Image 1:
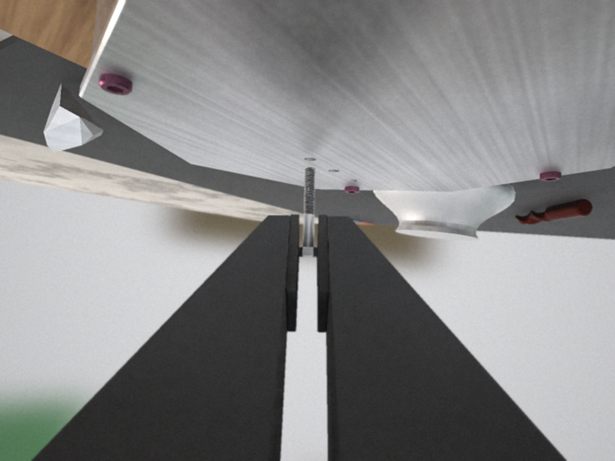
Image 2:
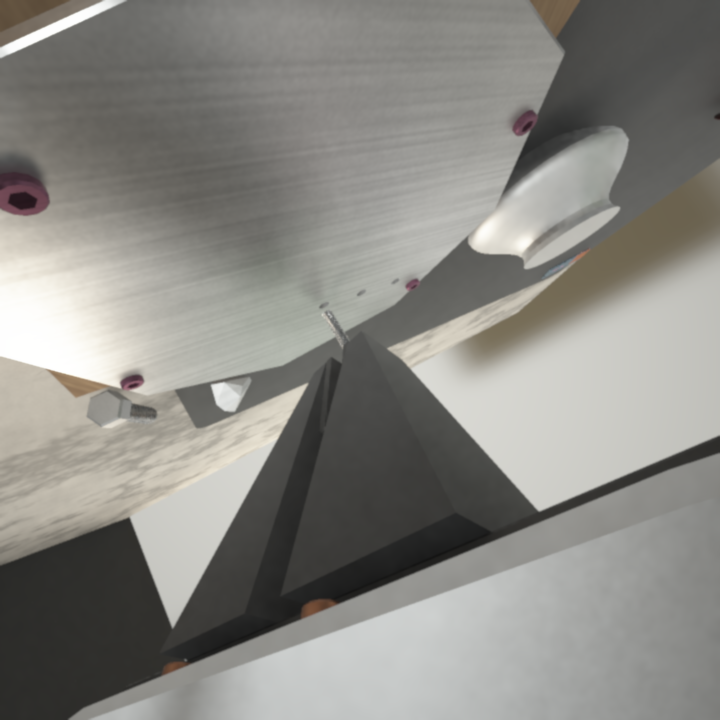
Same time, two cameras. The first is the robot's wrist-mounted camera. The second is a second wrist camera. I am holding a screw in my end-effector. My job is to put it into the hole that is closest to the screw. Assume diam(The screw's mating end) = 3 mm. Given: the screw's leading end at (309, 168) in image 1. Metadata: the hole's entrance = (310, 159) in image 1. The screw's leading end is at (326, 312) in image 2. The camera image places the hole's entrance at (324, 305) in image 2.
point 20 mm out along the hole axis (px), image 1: (306, 233)
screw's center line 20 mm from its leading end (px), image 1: (308, 243)
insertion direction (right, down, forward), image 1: [0.05, -0.99, 0.10]
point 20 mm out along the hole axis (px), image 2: (357, 363)
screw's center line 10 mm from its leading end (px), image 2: (344, 340)
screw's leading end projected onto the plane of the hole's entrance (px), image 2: (322, 305)
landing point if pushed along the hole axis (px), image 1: (310, 158)

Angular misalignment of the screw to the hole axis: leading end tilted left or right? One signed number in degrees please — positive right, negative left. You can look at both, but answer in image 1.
-2

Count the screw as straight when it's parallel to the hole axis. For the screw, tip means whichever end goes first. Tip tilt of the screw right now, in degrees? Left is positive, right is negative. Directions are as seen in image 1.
+2°

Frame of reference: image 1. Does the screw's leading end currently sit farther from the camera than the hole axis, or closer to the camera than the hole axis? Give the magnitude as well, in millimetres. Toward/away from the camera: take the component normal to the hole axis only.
closer, 0.7 mm

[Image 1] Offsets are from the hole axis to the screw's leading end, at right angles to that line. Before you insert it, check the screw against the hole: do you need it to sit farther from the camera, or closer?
Farther
